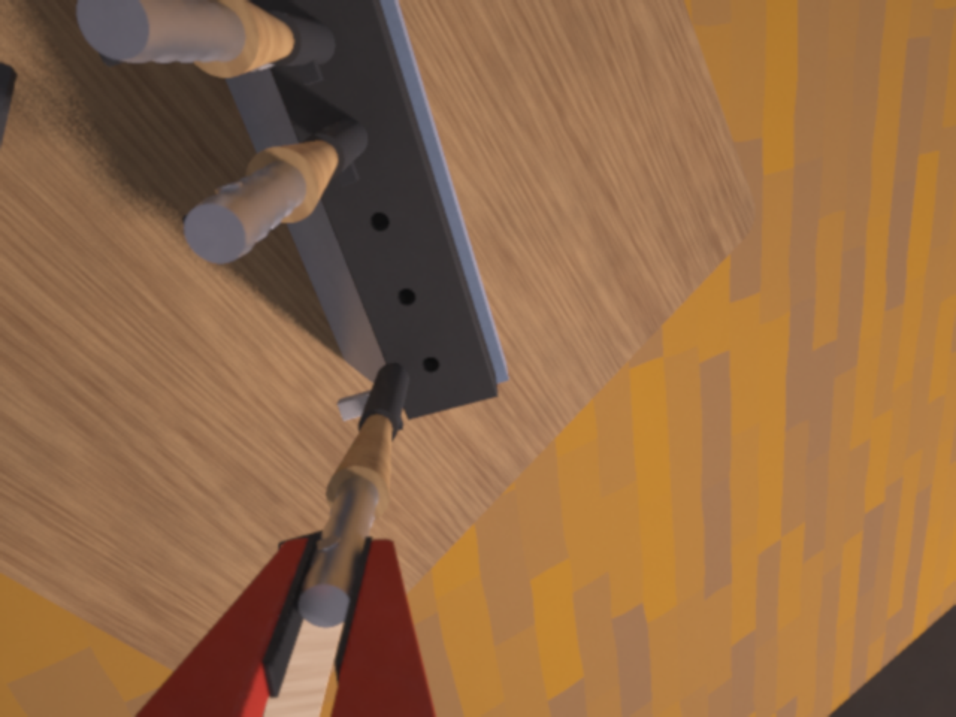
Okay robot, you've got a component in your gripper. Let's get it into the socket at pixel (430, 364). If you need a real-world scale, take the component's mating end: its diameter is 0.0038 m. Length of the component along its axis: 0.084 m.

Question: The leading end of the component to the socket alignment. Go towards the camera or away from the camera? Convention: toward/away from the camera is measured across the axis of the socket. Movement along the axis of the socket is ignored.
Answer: Towards

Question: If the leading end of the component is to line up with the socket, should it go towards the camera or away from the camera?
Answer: Towards

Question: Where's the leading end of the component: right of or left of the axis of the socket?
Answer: Left

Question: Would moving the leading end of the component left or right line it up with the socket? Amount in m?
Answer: Right, 0.0082 m

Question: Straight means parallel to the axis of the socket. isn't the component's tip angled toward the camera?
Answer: no

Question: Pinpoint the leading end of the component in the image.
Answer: x=395, y=369

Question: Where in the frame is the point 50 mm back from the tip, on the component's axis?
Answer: x=367, y=464

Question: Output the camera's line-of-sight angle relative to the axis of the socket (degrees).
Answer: 26.3°

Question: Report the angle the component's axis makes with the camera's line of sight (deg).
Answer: 18.4°

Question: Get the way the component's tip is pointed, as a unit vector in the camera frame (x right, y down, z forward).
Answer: [-0.04, -0.29, 0.96]

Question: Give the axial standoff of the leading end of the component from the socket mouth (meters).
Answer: 0.0021 m

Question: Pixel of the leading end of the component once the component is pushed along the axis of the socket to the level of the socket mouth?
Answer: x=396, y=366
